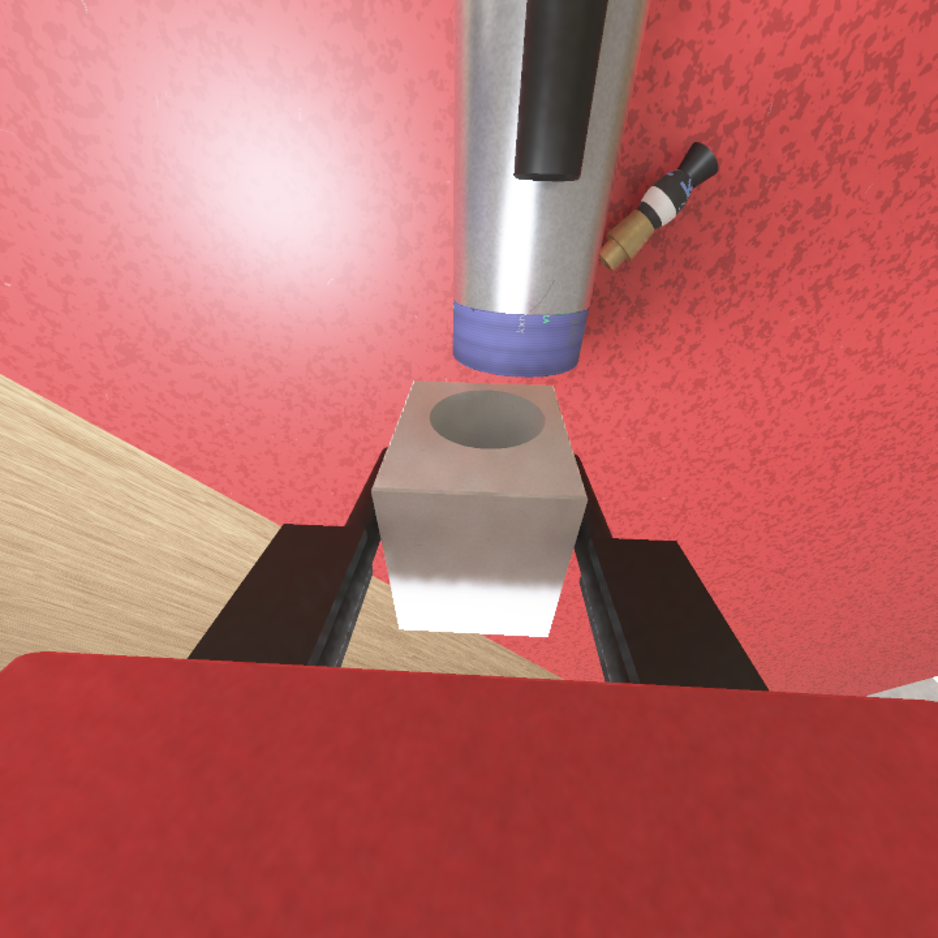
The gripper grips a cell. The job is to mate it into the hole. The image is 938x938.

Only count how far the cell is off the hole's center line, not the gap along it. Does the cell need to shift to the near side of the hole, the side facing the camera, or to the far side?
near
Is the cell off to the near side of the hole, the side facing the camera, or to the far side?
far
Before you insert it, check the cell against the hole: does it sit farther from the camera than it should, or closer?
Farther
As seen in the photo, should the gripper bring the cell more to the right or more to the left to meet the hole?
It should bring it more to the left.
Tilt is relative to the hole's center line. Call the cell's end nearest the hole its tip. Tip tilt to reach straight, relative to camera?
4° away from the camera.
